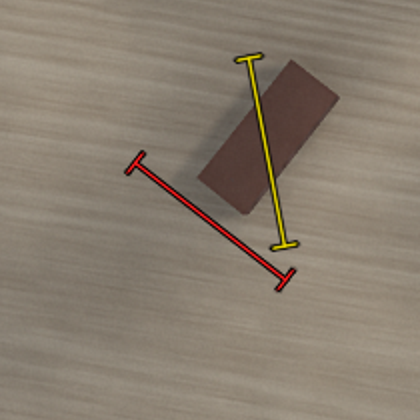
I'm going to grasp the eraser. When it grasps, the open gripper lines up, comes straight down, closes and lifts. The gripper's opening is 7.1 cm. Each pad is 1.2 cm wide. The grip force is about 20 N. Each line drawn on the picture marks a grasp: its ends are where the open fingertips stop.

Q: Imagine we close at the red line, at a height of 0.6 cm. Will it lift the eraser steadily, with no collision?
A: No.
